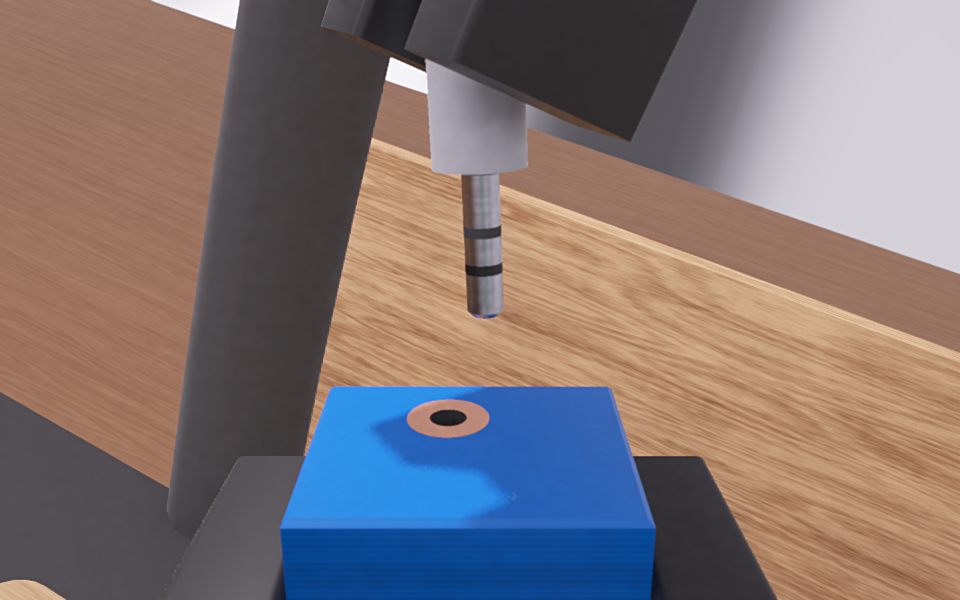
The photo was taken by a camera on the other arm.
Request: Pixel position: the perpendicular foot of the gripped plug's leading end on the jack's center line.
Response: [446, 313]
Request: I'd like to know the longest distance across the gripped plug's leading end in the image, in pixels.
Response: 25
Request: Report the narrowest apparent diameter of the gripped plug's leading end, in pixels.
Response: 7
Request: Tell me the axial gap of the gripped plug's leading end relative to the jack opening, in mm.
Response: 11
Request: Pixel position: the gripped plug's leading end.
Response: [485, 314]
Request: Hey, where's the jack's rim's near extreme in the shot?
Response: [447, 426]
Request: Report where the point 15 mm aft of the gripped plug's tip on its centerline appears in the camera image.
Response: [479, 156]
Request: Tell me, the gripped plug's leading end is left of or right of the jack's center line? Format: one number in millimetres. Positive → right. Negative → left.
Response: +4
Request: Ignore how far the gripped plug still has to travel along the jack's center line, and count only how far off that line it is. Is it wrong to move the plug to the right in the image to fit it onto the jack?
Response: Yes
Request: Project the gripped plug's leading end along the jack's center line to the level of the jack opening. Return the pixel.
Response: [485, 419]
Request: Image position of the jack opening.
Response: [448, 418]
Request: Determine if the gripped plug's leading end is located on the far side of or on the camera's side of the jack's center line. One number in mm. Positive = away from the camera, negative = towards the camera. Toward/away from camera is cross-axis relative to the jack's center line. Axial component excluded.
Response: 0
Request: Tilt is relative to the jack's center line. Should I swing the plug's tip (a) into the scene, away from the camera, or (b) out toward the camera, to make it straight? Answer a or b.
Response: a
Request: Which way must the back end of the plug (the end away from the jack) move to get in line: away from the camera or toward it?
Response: Toward it
